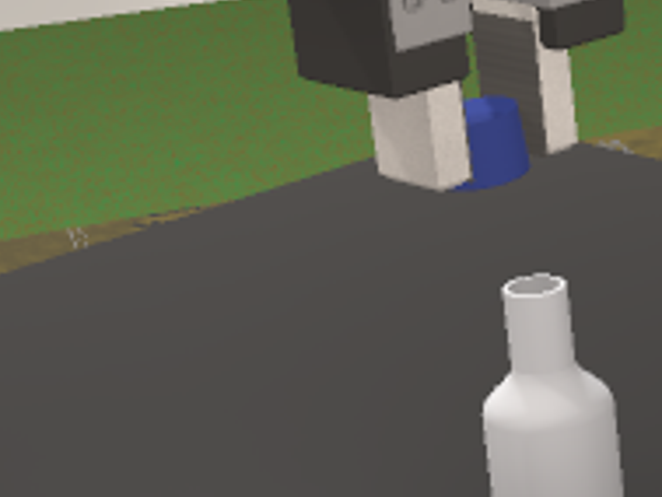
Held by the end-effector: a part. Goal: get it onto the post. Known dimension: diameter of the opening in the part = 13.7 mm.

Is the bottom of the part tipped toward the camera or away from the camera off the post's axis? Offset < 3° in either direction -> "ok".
ok
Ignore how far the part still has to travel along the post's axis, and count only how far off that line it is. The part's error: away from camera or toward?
Toward the camera.
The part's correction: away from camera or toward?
Away from the camera.
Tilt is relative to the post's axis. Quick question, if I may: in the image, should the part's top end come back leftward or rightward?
It should come back 5° rightward.
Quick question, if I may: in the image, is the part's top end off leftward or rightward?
It is off 5° leftward.
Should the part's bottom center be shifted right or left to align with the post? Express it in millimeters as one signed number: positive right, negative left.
7
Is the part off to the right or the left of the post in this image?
The left
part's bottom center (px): (485, 175)
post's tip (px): (534, 285)
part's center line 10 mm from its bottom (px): (474, 126)
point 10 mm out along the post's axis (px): (528, 238)
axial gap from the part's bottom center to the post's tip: 26 mm
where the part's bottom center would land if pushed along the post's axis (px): (500, 301)
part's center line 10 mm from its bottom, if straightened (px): (479, 125)
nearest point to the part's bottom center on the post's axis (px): (520, 161)
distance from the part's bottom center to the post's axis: 10 mm
